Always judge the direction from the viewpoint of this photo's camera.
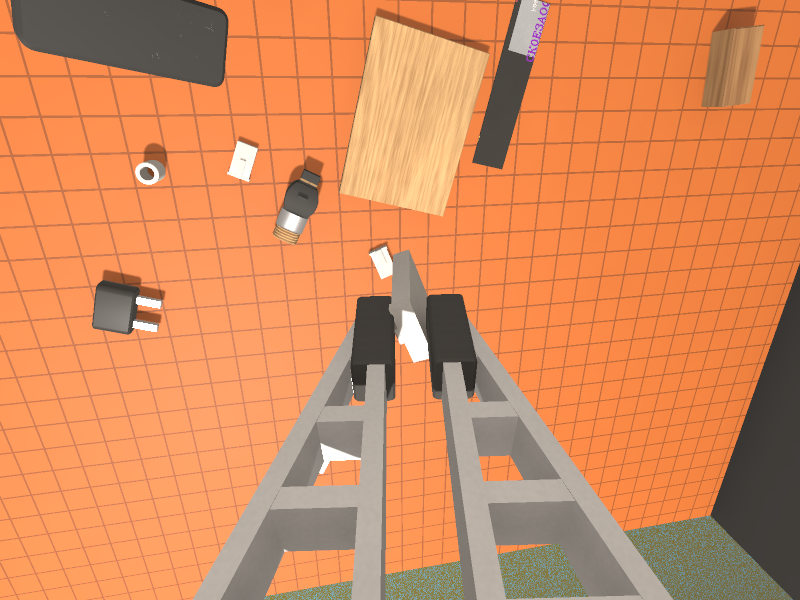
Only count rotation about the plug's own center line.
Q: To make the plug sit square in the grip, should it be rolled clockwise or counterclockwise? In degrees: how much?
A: 19° clockwise
